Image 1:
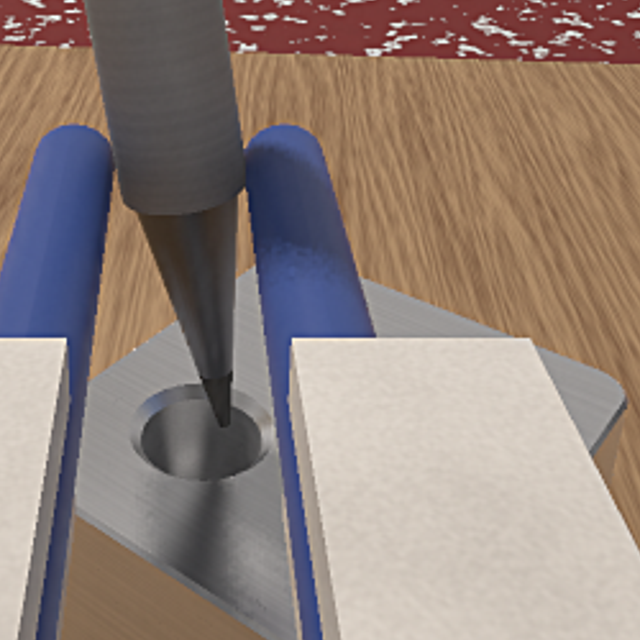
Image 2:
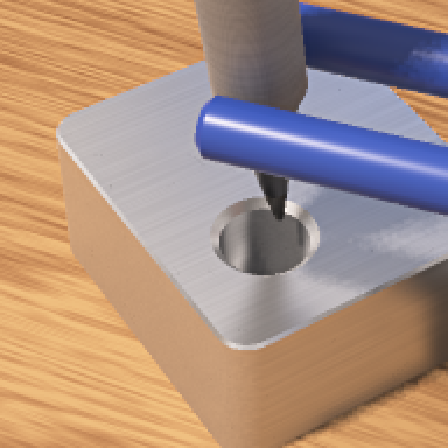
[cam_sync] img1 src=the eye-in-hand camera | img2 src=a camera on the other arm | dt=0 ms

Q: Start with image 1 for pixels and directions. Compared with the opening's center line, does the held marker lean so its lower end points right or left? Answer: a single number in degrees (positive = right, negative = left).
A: 9.0
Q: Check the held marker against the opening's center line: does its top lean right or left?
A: Left
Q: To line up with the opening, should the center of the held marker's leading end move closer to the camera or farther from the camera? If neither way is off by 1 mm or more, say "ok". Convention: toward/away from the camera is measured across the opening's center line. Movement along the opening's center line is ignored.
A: Farther
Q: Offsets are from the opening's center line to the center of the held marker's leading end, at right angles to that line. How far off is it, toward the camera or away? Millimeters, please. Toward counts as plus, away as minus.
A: +2 mm
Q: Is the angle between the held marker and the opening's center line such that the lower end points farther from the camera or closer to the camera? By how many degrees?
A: Closer, 3.3°
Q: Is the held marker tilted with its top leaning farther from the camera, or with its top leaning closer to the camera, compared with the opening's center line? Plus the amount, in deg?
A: Farther, 3.3°
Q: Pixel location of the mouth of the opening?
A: [201, 429]
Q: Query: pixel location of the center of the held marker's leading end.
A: [224, 424]
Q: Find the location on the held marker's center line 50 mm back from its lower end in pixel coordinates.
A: [174, 129]
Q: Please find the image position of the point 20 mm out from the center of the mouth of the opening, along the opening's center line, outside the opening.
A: [202, 324]
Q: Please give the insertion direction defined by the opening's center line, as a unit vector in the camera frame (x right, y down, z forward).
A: [0.00, 0.91, 0.41]
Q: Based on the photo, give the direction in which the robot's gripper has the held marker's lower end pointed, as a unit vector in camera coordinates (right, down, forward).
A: [0.15, 0.93, 0.34]
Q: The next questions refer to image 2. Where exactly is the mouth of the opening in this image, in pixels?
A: [264, 235]
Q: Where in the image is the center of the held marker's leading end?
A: [279, 217]
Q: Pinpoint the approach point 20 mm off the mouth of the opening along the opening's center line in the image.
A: [265, 166]
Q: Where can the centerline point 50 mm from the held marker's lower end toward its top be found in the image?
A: [254, 53]
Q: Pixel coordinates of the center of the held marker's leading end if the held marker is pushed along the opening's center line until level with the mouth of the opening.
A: [279, 226]
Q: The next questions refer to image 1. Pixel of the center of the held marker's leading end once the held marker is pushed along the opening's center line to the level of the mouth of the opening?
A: [224, 437]
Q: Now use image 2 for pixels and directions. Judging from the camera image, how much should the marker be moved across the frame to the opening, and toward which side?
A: 3 mm toward the left
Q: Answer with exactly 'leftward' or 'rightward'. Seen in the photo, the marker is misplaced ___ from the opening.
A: rightward
